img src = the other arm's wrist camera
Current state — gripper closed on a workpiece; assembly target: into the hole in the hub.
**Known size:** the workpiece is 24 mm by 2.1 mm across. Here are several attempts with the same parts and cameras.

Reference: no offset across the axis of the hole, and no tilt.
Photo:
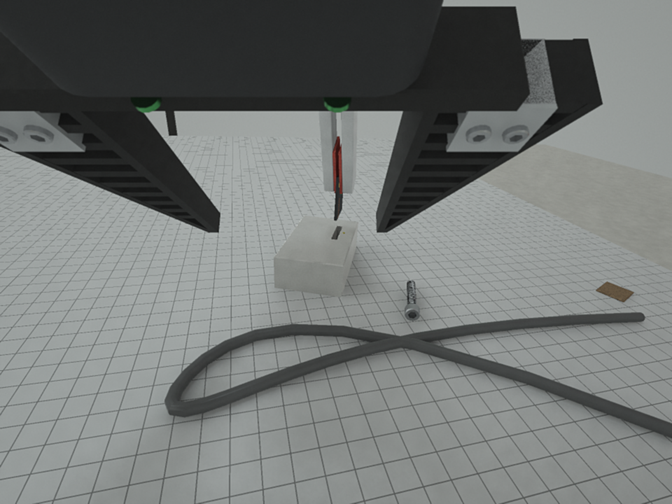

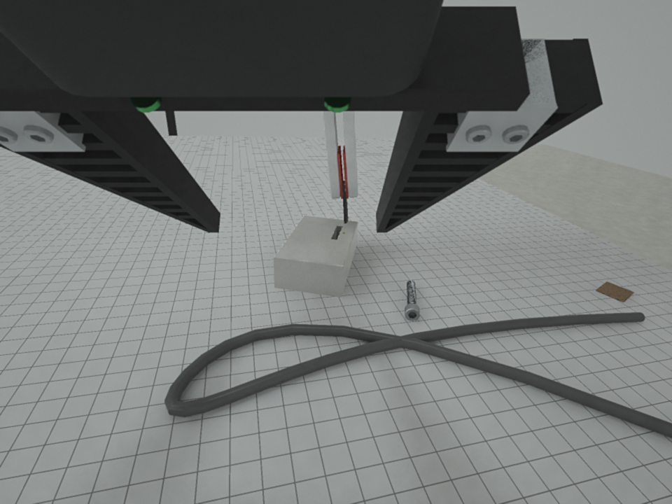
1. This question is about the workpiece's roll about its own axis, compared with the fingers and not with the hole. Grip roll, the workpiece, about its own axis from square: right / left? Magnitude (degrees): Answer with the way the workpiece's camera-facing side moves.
0 degrees
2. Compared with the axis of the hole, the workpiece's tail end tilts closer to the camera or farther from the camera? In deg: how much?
18 degrees farther
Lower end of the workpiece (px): (346, 222)
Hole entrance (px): (337, 232)
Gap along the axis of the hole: 4.1 mm

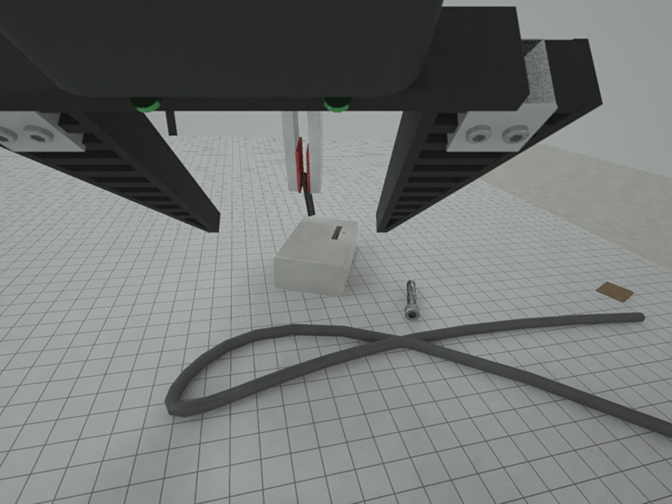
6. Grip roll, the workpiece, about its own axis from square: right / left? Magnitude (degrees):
2 degrees left
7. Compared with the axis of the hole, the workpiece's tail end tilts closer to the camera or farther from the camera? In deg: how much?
20 degrees farther
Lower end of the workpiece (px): (312, 215)
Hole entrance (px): (337, 232)
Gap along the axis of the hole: 13.1 mm

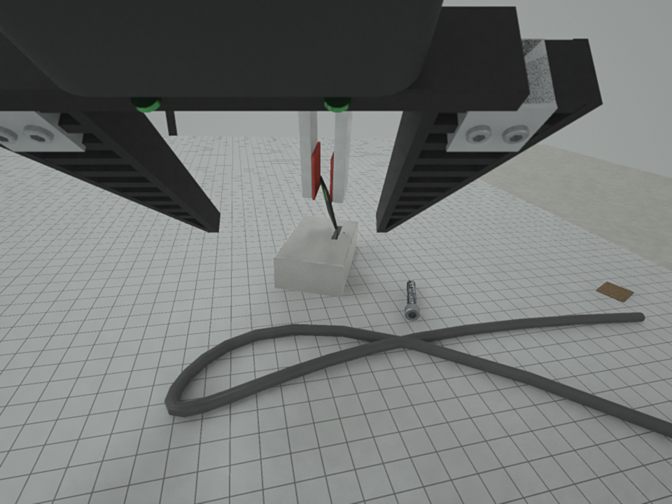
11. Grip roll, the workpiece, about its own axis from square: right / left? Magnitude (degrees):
26 degrees right
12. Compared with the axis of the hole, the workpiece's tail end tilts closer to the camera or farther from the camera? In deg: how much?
16 degrees closer
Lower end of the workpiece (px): (332, 220)
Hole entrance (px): (337, 232)
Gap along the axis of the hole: 11.2 mm

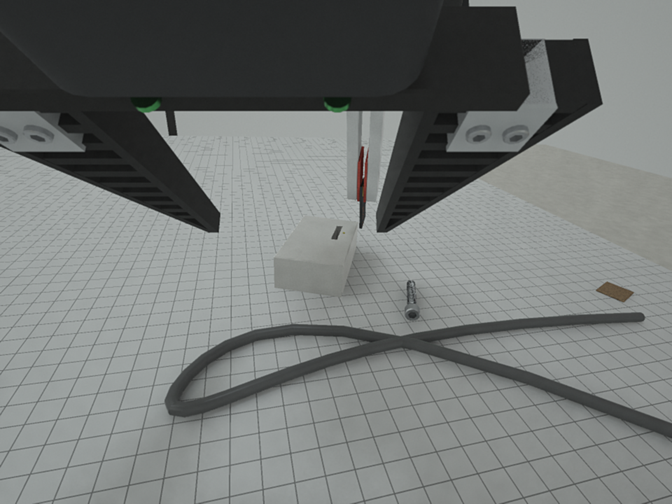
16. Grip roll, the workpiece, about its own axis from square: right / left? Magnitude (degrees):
0 degrees
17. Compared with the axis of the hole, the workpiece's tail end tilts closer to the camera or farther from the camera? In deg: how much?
1 degree closer
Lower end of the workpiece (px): (362, 222)
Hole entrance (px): (337, 232)
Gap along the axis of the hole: 8.2 mm

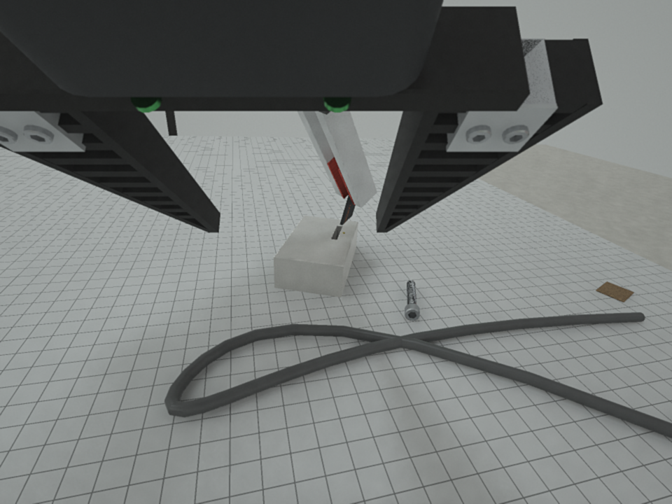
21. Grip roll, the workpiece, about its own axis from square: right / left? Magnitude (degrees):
27 degrees right
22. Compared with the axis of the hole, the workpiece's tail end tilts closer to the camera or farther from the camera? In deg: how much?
2 degrees closer
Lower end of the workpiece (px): (346, 220)
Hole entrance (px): (337, 232)
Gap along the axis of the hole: 9.3 mm

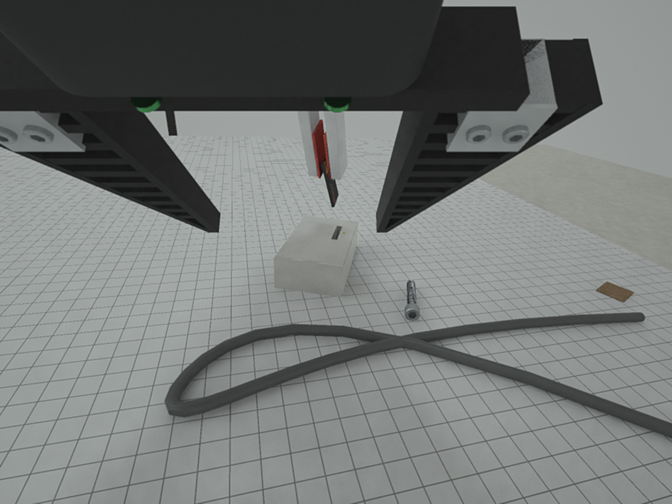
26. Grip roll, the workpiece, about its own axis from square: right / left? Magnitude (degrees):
10 degrees right
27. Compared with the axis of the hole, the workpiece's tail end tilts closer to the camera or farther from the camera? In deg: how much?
2 degrees closer
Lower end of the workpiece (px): (335, 201)
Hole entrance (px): (337, 232)
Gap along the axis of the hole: 24.5 mm
